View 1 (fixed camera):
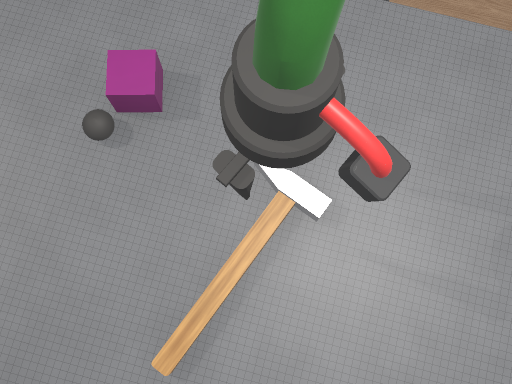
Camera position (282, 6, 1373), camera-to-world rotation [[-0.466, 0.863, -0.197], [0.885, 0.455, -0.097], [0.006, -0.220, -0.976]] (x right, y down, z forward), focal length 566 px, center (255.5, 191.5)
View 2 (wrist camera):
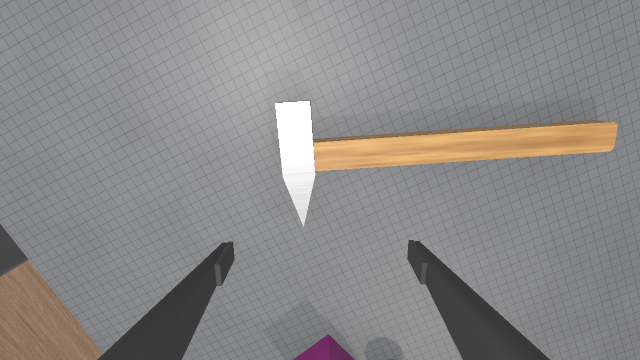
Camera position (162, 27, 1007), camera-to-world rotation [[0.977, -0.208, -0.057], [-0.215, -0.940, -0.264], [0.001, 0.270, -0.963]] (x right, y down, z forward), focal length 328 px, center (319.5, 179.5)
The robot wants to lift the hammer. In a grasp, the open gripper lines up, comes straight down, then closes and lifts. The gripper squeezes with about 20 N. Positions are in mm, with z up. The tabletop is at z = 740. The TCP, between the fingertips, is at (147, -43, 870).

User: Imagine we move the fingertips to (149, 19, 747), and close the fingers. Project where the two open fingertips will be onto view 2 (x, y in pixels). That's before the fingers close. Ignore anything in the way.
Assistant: (253, 102) and (357, 101)

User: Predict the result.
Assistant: It's held firmly, and lifts cleanly.
